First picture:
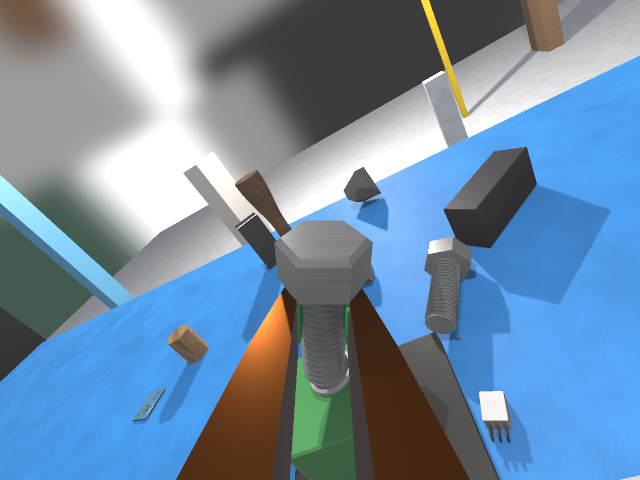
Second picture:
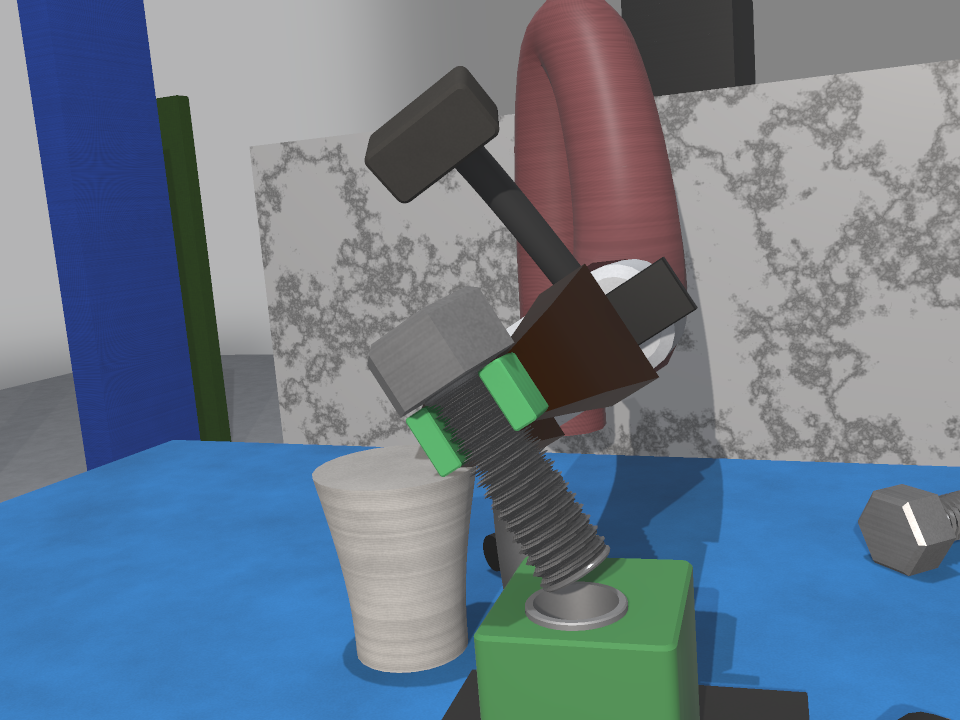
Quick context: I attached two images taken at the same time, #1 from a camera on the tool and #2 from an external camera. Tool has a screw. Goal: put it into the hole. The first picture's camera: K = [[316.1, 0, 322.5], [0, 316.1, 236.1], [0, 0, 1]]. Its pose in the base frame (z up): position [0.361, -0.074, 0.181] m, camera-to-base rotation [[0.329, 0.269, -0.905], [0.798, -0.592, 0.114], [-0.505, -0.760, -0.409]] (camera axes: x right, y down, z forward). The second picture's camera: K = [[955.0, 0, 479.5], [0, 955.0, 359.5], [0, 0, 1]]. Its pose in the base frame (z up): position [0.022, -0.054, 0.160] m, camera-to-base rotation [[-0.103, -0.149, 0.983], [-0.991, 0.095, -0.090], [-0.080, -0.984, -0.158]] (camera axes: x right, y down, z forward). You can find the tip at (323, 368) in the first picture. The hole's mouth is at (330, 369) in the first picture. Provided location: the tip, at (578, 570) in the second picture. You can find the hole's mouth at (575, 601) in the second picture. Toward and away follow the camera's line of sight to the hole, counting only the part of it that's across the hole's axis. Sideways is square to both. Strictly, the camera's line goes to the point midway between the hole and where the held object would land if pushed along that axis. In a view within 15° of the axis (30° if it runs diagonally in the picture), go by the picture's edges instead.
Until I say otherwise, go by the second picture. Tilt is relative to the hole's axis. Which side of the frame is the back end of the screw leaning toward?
Left

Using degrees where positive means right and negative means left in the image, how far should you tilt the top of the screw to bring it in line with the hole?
29°

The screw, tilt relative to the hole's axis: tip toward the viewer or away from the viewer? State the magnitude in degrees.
toward, 9°

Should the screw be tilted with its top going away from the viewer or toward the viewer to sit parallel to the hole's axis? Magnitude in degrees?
toward, 9°

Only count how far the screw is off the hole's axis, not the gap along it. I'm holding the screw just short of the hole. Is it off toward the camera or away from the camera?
It's off away from the camera.

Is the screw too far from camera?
Yes
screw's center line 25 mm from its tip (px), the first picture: (323, 331)
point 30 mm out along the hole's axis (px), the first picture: (297, 331)
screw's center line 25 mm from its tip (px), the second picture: (522, 484)
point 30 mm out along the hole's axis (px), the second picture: (567, 481)
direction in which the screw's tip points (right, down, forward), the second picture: [0.54, 0.84, -0.04]
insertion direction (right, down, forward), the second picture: [0.08, 0.98, 0.16]
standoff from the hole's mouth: 6 mm
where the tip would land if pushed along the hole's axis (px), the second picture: (579, 594)
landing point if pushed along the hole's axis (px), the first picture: (329, 376)
